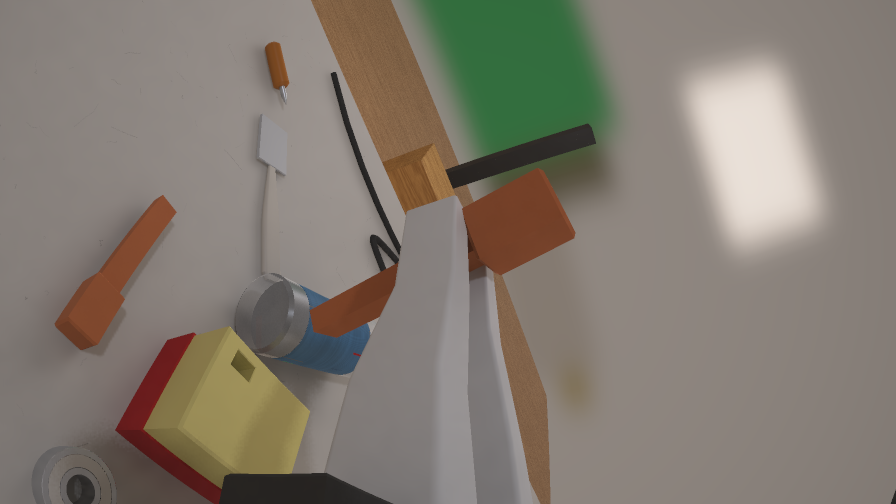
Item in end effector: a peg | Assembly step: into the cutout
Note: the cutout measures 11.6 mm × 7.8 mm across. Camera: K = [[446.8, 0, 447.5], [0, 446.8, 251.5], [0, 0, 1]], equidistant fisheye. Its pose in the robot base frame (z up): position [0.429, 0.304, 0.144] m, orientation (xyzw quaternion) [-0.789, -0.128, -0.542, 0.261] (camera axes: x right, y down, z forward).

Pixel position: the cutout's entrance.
(243, 366)
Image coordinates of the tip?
(322, 324)
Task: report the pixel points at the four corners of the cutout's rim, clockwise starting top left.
(238, 349), (255, 367), (249, 382), (231, 364)
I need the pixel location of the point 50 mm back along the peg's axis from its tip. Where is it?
(455, 256)
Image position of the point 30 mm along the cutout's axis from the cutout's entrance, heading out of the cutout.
(299, 354)
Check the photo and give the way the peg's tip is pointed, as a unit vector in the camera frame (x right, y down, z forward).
[-0.85, 0.45, 0.27]
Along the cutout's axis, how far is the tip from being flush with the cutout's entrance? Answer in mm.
51.1 mm
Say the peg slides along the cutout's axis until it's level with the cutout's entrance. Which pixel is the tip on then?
(219, 349)
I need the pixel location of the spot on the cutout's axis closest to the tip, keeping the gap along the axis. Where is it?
(346, 344)
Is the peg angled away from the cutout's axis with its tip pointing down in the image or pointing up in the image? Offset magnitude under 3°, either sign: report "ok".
down
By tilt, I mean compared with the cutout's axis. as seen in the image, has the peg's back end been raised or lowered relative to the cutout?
it's been raised.
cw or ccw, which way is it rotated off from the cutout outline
ccw
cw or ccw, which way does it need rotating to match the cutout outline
cw
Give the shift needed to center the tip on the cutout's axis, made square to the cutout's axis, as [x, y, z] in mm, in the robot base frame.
[13.7, -2.2, 0.0]
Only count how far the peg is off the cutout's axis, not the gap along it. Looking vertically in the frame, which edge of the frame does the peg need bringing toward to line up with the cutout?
The bottom edge
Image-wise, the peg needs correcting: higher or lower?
Lower
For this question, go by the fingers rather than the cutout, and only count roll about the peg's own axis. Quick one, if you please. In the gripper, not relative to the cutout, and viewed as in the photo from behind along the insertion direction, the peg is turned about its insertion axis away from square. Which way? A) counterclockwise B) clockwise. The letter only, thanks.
A
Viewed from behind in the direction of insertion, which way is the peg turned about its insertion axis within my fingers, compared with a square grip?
Anticlockwise
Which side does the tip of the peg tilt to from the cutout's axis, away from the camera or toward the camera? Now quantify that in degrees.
away, 1.4°
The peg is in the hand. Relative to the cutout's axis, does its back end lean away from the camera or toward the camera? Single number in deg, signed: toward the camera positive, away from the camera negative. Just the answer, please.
1.4
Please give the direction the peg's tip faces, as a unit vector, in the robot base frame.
[0.11, -0.15, -0.98]
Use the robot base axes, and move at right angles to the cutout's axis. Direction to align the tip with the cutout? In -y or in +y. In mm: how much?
-y, 2.2 mm
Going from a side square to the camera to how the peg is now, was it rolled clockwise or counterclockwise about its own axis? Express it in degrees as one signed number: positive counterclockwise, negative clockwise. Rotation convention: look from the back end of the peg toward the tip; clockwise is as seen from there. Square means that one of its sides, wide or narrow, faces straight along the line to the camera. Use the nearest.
-27.1
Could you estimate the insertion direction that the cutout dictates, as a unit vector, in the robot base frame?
[0.00, 0.00, -1.00]
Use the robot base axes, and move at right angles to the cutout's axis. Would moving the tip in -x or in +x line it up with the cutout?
+x
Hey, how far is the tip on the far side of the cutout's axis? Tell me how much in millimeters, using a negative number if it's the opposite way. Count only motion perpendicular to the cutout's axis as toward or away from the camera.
-11.1
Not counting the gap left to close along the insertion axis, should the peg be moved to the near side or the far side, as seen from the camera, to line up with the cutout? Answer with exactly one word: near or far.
far
